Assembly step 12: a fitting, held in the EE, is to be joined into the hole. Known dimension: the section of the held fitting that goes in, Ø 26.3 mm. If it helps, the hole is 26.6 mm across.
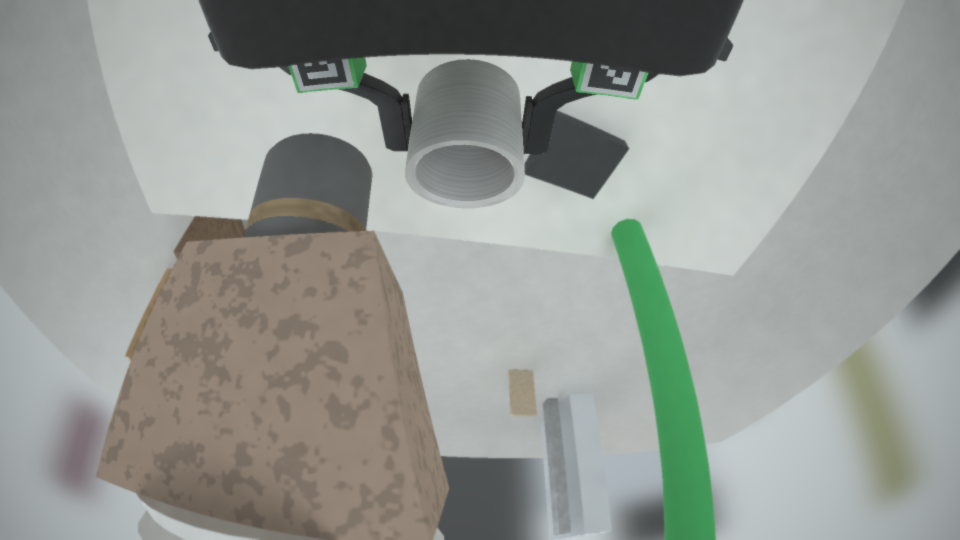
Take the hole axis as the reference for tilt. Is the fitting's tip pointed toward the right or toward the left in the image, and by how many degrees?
Toward the left, 2°
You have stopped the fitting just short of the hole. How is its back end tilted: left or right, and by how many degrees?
Right, 2°
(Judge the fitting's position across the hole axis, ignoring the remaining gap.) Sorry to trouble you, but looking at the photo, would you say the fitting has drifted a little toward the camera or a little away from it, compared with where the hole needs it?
toward
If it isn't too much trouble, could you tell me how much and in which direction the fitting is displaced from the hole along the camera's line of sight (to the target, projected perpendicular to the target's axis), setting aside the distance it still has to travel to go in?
7.0 mm toward the camera
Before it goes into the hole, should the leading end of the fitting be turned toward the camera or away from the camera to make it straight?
toward
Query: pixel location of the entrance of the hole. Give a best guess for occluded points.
[464, 178]
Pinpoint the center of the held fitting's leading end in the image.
[318, 168]
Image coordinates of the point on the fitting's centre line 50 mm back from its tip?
[289, 388]
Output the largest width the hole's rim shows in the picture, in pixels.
100 px
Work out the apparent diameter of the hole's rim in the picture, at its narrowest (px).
56 px
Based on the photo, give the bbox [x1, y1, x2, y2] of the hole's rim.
[414, 147, 514, 203]
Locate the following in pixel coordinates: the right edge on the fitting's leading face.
[370, 171]
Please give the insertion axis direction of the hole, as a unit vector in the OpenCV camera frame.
[0.01, -0.94, 0.35]
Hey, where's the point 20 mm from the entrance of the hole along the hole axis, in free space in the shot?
[461, 246]
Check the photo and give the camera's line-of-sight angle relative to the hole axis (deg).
56°
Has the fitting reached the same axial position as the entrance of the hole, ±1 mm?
no
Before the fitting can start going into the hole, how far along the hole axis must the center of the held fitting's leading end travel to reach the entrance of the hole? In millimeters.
7.3 mm
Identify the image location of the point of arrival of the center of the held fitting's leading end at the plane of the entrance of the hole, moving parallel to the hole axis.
[325, 144]
